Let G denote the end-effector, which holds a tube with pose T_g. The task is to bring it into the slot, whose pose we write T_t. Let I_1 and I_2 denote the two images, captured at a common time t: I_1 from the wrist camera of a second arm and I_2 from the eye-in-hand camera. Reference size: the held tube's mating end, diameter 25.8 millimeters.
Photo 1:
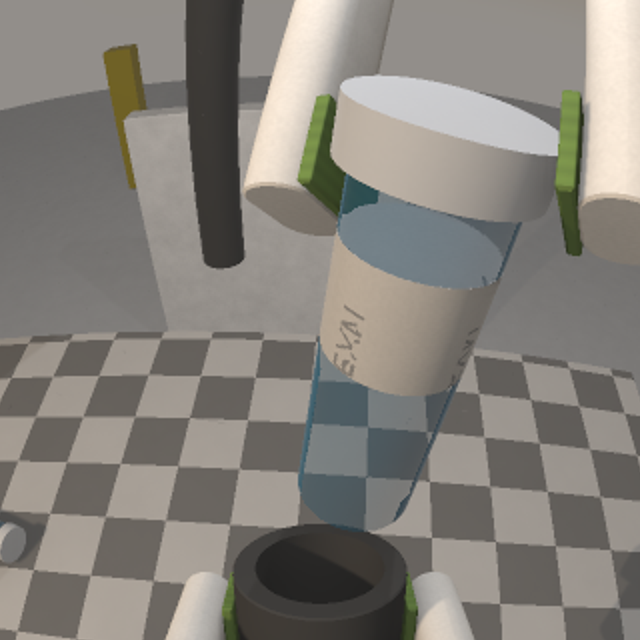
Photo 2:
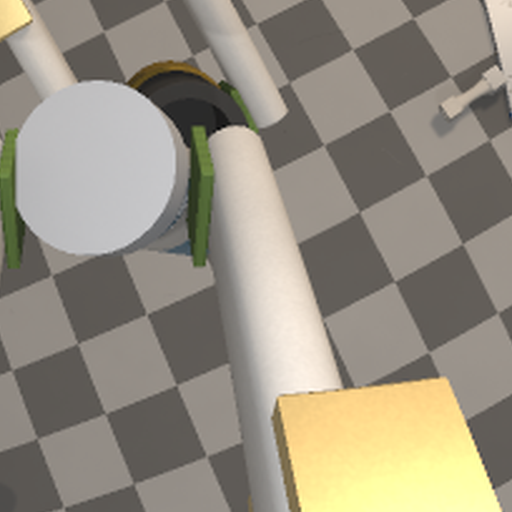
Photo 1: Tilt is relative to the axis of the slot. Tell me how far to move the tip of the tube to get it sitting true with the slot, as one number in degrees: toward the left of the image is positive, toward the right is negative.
-8°
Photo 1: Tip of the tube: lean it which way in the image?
Right
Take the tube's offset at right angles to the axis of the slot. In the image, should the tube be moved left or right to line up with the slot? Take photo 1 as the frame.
Left
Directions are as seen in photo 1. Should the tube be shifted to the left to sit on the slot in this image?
Yes
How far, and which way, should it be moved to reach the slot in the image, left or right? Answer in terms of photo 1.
7.2 mm left
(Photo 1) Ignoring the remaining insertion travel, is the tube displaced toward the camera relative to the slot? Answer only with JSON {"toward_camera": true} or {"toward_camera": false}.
{"toward_camera": false}
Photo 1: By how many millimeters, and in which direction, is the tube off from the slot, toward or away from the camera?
15.7 mm away from the camera
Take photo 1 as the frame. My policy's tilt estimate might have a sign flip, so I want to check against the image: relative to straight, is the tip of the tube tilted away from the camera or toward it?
The tip is tilted away from the camera.
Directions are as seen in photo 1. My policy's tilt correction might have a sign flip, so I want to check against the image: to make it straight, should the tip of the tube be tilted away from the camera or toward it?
The tip should be tilted toward the camera.
